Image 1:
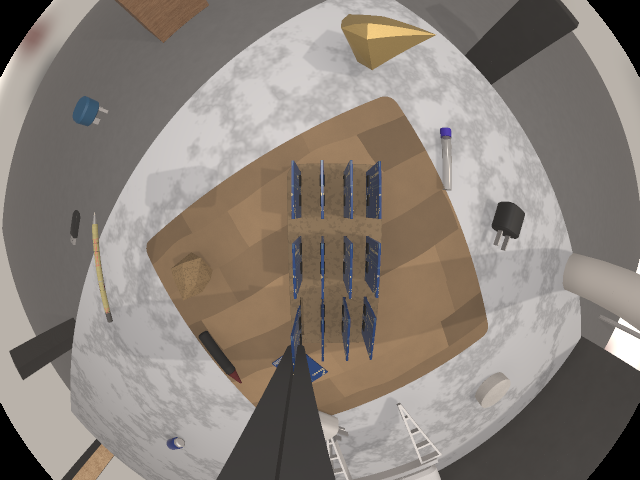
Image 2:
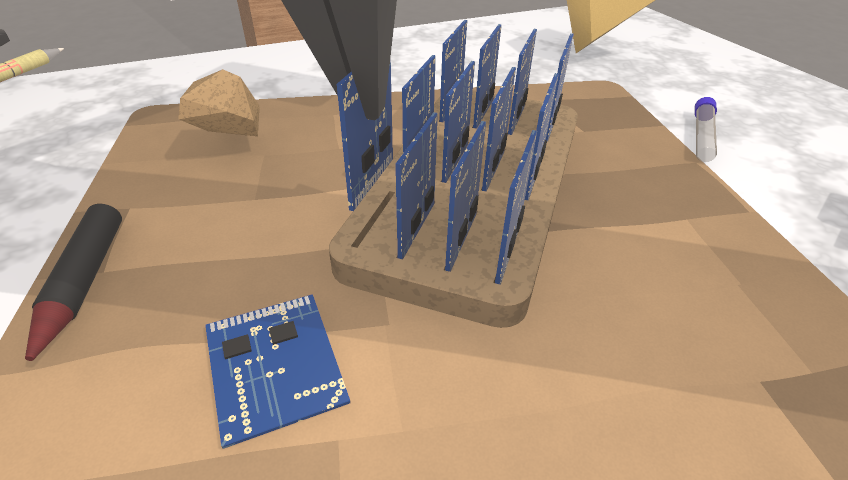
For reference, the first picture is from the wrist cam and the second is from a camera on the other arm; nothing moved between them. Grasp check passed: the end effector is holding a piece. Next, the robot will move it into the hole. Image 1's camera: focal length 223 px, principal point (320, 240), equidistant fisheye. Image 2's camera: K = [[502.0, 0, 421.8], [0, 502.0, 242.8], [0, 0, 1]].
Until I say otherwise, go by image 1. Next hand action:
It's lined up and straight, so guide it straight in.
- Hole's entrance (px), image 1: (302, 316)
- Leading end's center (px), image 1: (300, 325)
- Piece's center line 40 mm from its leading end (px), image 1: (294, 357)
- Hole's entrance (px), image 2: (374, 217)
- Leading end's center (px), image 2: (372, 183)
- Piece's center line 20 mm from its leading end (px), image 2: (369, 132)
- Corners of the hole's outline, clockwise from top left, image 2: (389, 191), (395, 192), (357, 247), (350, 246)
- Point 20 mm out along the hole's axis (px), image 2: (371, 172)
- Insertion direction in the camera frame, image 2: [-0.01, 0.75, 0.66]
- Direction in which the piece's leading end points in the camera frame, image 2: [-0.02, 0.75, 0.66]
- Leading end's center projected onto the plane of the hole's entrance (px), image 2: (374, 217)
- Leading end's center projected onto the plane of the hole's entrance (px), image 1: (302, 316)
